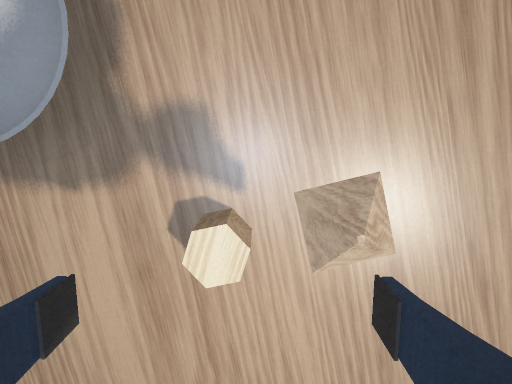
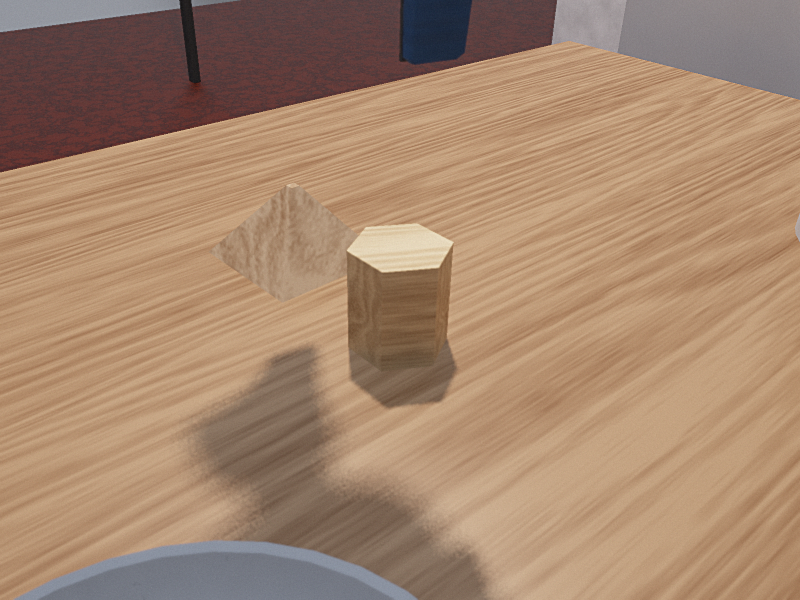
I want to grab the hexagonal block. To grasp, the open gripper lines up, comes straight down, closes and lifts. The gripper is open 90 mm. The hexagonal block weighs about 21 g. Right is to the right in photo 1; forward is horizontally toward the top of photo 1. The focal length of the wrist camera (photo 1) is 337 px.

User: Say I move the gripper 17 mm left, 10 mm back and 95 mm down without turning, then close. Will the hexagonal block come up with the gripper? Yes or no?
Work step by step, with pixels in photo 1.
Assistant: Open fingertips: (136, 238) and (289, 238)
Their height above the table: 17 mm
Way in: clear.
The fingers overlap it by 23 mm from their tips.
Width at the pads: 35 mm
Once gripped, the pads press on it head-on.
Weight: about 21 g
Center of mass: (220, 244), 3 mm horizontally from the middle of where it's gripped
The pads can hold that.
Answer: Yes

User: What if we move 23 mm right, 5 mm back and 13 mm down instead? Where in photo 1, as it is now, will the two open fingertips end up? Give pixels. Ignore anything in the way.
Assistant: (164, 294) and (426, 295)

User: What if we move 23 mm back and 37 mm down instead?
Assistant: (128, 307) and (340, 307)

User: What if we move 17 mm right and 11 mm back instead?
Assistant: (133, 330) and (424, 331)

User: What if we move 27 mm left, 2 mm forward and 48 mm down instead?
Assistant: (73, 242) and (275, 243)

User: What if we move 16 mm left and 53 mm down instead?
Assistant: (102, 244) and (298, 244)
